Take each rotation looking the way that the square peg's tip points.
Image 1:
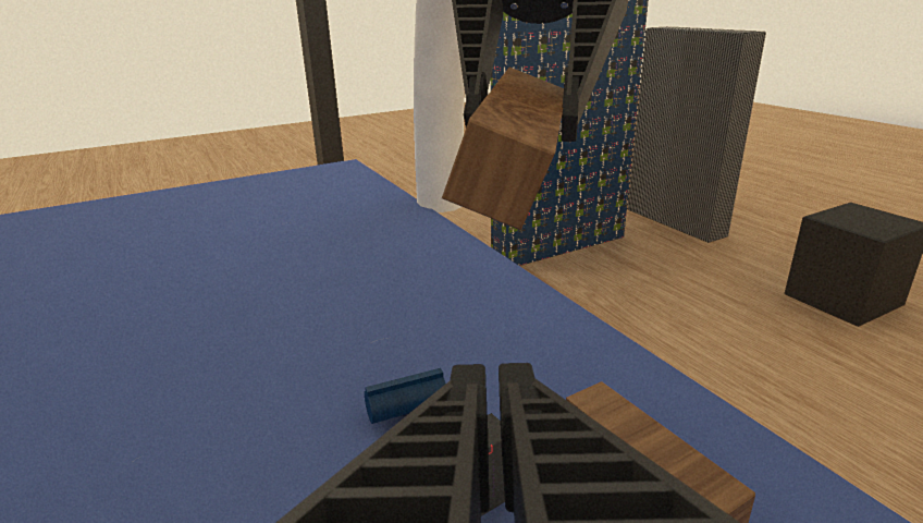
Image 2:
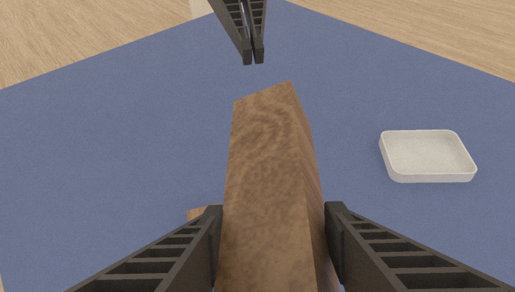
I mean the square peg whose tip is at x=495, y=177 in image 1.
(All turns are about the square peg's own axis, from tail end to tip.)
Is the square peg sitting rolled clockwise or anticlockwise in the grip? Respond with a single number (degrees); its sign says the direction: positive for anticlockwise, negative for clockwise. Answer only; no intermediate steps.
21
